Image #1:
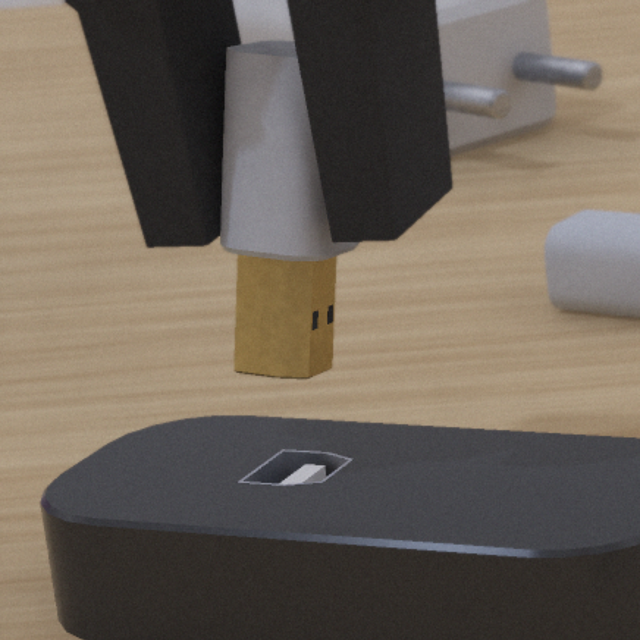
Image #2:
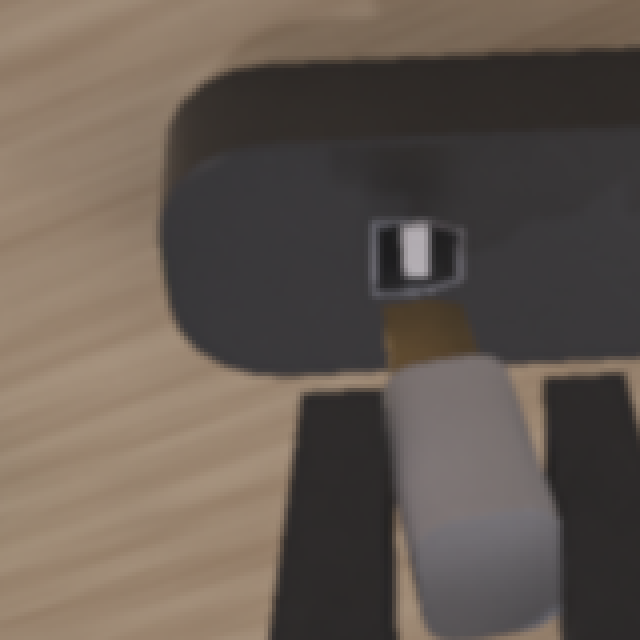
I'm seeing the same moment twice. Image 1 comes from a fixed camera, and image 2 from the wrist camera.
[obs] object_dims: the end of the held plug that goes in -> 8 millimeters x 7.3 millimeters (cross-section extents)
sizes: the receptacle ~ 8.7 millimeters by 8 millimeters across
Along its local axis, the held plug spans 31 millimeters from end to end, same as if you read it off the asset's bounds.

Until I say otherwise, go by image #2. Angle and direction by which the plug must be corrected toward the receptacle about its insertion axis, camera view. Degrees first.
3° clockwise
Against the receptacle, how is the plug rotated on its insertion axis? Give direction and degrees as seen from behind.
Anticlockwise 3°
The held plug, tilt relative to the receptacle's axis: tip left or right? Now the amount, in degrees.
Left, 6°
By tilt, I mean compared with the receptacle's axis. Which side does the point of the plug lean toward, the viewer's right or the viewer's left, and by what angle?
The viewer's left, 6°
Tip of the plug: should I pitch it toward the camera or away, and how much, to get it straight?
Toward, 9°
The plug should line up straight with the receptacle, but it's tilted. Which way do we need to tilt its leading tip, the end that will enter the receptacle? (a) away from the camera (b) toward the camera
b
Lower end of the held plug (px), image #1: (286, 370)
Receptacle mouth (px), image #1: (299, 468)
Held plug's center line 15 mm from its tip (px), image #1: (291, 218)
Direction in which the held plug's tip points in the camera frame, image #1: [-0.07, 0.97, 0.22]
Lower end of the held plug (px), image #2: (425, 333)
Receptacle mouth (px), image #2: (417, 257)
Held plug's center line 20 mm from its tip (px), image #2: (464, 478)
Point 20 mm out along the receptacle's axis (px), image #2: (433, 412)
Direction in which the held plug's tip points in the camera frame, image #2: [-0.15, -0.54, 0.83]
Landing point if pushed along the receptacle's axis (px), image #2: (417, 258)
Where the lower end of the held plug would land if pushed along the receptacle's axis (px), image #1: (298, 469)
